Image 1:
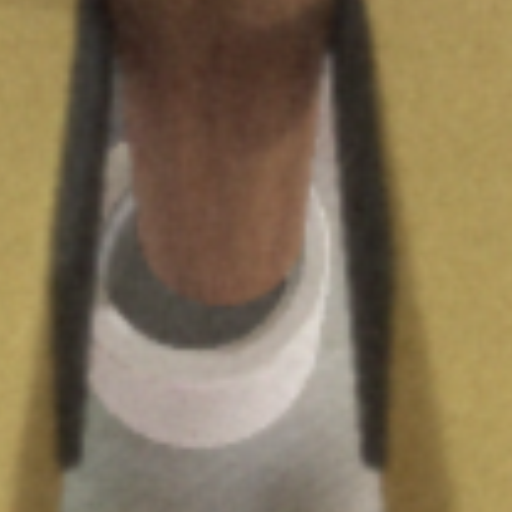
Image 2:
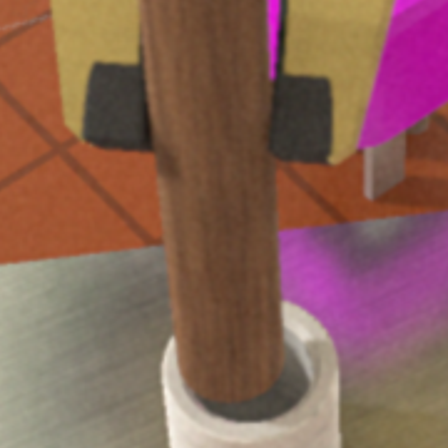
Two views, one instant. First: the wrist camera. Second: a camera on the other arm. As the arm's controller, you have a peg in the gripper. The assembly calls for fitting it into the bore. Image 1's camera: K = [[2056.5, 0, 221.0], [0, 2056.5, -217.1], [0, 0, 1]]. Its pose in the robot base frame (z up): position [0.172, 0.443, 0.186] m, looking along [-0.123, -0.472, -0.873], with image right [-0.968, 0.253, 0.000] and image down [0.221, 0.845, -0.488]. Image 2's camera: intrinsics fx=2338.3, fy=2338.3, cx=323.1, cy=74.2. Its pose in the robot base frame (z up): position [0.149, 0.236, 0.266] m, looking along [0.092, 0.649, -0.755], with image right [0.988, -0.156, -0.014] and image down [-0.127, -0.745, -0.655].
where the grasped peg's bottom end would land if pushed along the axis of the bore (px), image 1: [221, 234]
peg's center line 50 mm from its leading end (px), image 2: [210, 89]
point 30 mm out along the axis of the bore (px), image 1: [189, 118]
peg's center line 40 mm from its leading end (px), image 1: [221, 24]
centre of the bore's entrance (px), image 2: [250, 365]
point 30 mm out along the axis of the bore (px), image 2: [240, 216]
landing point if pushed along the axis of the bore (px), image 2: [232, 372]
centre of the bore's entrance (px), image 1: [195, 249]
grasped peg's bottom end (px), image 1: [221, 221]
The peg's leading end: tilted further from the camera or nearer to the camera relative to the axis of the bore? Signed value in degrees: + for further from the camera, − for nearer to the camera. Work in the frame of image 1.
0.0
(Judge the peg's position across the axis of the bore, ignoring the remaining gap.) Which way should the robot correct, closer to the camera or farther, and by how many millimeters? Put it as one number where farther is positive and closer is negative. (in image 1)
-1.2 mm
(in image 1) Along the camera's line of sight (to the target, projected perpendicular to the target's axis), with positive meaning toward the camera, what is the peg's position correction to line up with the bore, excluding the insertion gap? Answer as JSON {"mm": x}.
{"mm": 1.2}
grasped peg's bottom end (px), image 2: [230, 356]
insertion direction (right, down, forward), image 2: [0.01, 0.66, 0.76]
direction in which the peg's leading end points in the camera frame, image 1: [0.00, 0.49, 0.87]
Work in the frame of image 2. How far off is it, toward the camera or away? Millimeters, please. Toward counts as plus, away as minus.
+0.8 mm
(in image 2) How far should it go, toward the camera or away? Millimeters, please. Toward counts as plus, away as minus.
-0.8 mm
